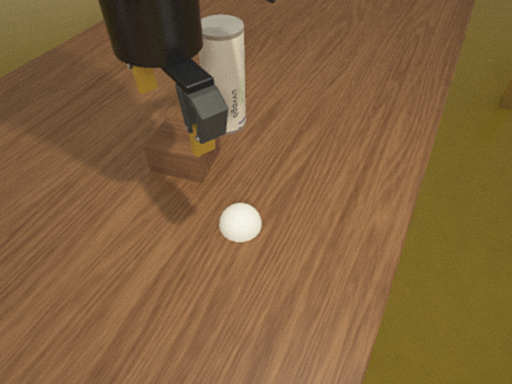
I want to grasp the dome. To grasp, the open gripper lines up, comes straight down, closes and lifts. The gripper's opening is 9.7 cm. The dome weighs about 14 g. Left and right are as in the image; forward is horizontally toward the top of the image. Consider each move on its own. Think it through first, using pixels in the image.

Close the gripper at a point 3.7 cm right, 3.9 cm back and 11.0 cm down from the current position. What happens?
Open fingertips: (198, 199) and (248, 262)
Their height above the table: 1.0 cm
Way in: clear.
The fingers overlap it by 0.8 cm from their tips.
They meet a corner or a slope.
That's too steep for friction to hold.
Answer: It slips out as the fingers close.

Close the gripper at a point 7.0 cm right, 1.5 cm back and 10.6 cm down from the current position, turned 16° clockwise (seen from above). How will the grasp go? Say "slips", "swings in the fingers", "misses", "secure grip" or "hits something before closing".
Open fingertips: (239, 176) and (269, 243)
Their height above the table: 1.4 cm
Way in: clear.
The fingers overlap it by 0.7 cm from their tips.
They meet a corner or a slope.
That's too steep for friction to hold.
Answer: slips

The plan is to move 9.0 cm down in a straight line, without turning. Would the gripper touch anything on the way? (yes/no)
Path of the gripper's tip: (173, 117) to (187, 186)
Height above the table: 12.0 cm to 3.0 cm
After 8.3 cm, a finger hits the block at (168, 148).
Answer: yes
